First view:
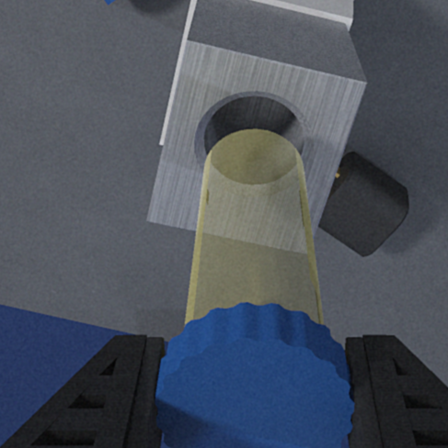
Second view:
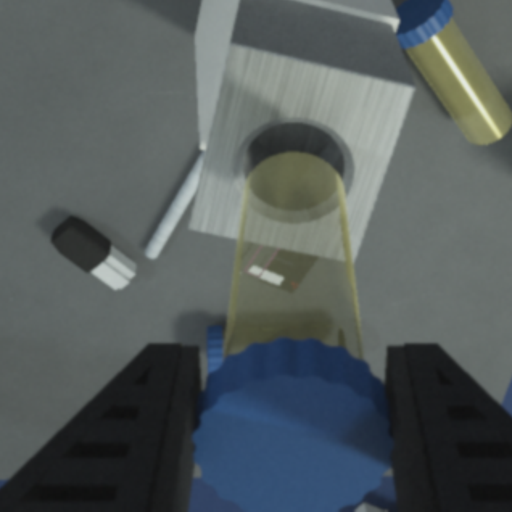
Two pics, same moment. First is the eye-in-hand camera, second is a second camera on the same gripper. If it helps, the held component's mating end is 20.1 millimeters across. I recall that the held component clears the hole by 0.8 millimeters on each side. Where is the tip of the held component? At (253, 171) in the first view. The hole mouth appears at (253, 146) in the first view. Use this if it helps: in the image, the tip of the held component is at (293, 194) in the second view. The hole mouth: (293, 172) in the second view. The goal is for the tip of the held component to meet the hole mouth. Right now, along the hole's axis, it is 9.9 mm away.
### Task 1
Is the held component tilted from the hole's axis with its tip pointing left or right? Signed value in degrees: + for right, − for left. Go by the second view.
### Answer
0

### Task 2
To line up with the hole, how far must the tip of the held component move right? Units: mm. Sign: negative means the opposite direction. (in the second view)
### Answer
0
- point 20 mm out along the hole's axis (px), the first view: (253, 195)
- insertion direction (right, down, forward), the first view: [0.00, -0.44, 0.90]
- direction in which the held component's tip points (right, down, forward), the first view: [0.00, -0.44, 0.90]
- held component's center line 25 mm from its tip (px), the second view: (293, 272)
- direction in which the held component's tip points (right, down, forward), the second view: [0.00, -0.43, 0.90]
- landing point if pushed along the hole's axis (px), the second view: (293, 170)
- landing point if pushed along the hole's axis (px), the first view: (253, 148)

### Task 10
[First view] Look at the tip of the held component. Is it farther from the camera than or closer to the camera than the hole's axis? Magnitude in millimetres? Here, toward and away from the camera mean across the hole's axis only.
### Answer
1 mm farther
